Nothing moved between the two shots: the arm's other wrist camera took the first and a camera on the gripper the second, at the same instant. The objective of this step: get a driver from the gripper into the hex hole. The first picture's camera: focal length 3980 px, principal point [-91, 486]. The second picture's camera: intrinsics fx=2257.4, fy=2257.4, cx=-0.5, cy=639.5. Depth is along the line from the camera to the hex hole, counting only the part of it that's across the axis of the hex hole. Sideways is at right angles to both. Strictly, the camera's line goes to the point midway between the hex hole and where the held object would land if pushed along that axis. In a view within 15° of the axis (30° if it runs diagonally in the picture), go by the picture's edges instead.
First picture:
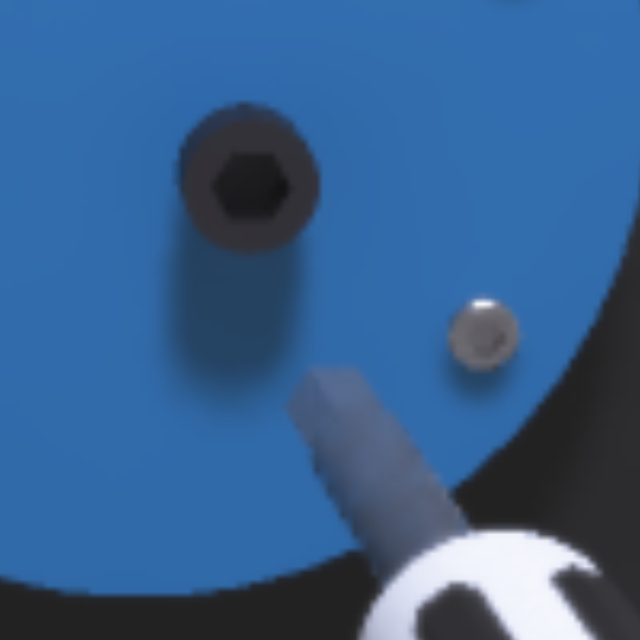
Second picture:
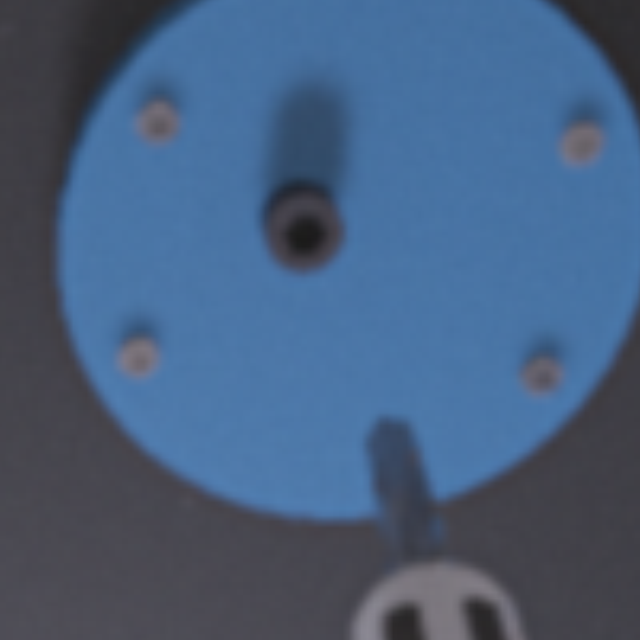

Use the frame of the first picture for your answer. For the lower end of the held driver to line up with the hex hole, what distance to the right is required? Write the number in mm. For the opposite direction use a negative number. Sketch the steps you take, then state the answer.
Tip at [330, 404], hex hole at [251, 187]
Gap along the axis ≈ 69.7 mm
Pushed straight in, it lands at [235, 190]
Its miss has a component of 15.8 px to the left
Scale that way ≈ 12.62 px/mm
Offset = 15.8 / 12.62 = 1.3 mm
=> 1.3
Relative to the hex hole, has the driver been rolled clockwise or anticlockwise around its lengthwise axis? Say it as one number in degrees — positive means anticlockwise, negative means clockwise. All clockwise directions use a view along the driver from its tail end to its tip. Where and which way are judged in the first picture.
3
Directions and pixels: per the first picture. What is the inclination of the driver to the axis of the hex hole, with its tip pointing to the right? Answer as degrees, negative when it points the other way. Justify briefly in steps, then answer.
Tip at [330, 404]
30 mm back along its center line: [424, 554]
If it were straight, that would be at [388, 537]
The difference has a component of 36.7 px to the right
At about 18.13 px/mm, that's 36.7 / 18.13 = 2.0 mm
Its tail end leans asin(2.0 / 30) = 4° that way, so its tip points to the left
=> -4
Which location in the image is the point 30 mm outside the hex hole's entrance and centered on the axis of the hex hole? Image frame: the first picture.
[288, 267]
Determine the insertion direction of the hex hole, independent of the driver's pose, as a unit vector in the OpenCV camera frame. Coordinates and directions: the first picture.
[-0.01, -0.26, 0.96]
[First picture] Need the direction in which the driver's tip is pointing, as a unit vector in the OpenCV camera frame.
[-0.07, -0.29, 0.95]
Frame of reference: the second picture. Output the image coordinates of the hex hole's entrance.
[305, 235]
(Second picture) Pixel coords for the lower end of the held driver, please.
[390, 438]
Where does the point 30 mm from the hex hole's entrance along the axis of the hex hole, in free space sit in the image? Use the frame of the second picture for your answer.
[332, 312]
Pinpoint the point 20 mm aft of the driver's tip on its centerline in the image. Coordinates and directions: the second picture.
[407, 512]
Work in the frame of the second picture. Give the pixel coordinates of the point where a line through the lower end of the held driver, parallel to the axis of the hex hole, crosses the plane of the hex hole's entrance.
[314, 233]
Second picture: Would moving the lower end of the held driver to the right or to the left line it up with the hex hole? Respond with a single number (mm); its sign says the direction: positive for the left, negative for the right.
1.2
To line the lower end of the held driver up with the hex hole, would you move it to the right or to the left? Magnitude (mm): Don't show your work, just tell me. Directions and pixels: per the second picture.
1.2 mm left
